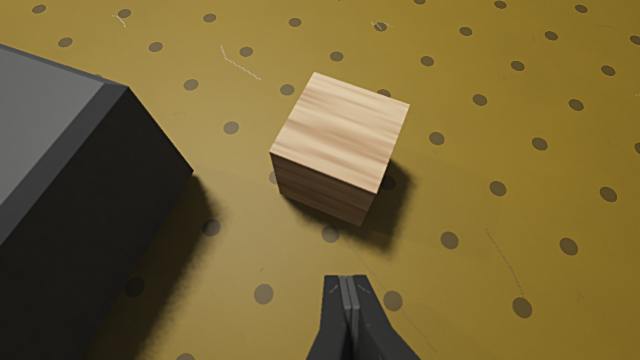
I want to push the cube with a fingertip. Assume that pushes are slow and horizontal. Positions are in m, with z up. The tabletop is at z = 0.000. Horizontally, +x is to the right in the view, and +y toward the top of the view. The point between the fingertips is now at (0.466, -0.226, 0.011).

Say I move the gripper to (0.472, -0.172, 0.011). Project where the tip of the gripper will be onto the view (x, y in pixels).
(356, 152)

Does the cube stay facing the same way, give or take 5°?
No

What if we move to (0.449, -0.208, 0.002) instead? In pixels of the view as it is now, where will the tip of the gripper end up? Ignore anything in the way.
(292, 251)

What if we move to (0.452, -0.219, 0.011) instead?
(301, 280)

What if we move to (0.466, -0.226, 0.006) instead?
(343, 304)

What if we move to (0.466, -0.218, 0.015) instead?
(344, 273)
